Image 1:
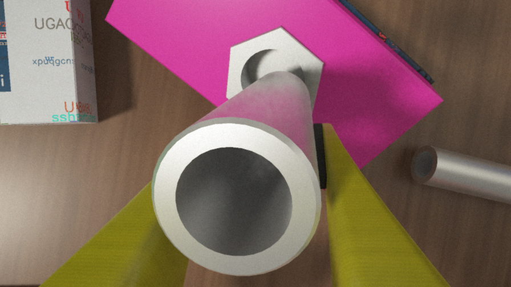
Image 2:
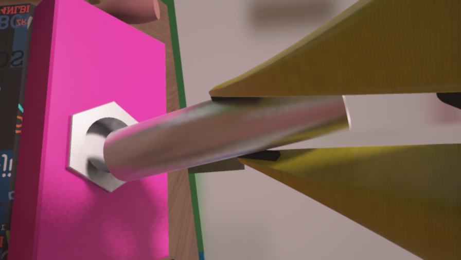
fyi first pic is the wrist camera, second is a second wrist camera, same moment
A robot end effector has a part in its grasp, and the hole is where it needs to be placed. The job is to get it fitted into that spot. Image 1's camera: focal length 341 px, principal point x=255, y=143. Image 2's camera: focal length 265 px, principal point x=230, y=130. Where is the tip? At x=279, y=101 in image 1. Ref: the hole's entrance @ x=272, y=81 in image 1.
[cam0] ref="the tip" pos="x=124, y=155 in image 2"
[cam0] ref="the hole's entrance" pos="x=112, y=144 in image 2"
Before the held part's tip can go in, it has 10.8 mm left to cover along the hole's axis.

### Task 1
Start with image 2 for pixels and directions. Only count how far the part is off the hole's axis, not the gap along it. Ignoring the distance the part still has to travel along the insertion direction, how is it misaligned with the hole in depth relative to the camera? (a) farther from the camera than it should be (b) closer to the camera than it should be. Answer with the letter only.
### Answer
b

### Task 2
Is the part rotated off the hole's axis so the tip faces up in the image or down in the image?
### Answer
Down

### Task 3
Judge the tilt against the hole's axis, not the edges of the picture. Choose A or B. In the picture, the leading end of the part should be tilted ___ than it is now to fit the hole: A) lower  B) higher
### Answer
B

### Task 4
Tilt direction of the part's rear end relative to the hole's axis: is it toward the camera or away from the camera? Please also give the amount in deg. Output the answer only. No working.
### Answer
13° away

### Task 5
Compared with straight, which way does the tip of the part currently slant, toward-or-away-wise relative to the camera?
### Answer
Toward the camera
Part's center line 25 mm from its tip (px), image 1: x=274, y=112
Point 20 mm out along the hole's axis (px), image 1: x=264, y=97
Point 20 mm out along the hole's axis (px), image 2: x=139, y=137
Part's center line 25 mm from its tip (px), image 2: x=170, y=142
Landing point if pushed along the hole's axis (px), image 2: x=110, y=158
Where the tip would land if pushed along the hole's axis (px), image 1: x=282, y=92
